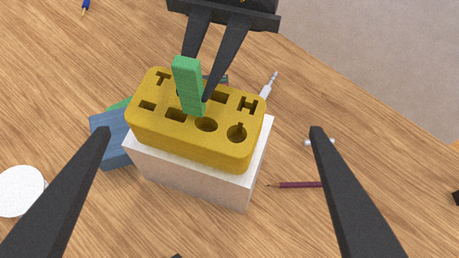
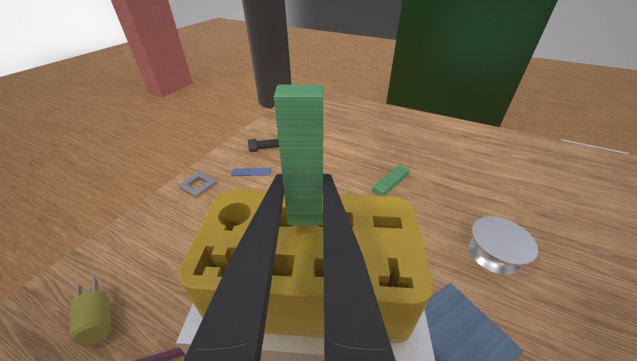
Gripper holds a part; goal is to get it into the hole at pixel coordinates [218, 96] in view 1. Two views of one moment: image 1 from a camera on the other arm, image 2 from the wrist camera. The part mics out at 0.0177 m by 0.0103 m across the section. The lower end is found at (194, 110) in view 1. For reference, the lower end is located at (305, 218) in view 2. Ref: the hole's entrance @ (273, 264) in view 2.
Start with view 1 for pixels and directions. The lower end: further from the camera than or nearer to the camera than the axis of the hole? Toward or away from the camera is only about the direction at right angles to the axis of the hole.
Nearer
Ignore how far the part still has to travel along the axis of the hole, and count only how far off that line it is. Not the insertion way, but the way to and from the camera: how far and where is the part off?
16 mm too close to the camera
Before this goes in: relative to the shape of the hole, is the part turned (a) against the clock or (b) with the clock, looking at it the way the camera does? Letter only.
a
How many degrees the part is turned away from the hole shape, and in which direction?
4° counterclockwise
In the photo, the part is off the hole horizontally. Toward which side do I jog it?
The right side
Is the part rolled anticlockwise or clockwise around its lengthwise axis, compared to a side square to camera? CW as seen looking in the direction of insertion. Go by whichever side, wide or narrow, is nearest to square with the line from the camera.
Clockwise
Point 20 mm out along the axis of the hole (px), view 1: (217, 84)
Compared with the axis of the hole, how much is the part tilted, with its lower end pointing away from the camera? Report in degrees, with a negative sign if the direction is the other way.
1
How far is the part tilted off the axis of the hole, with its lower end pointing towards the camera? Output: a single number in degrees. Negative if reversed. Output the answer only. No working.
-1
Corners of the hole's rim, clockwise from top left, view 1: (210, 88), (229, 94), (225, 104), (206, 98)
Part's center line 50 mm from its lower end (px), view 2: (301, 135)
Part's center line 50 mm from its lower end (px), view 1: (188, 78)
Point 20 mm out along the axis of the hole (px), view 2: (268, 237)
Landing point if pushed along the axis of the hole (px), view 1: (195, 114)
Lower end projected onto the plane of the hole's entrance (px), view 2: (306, 226)
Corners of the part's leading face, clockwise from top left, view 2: (290, 212), (321, 212), (321, 225), (289, 225)
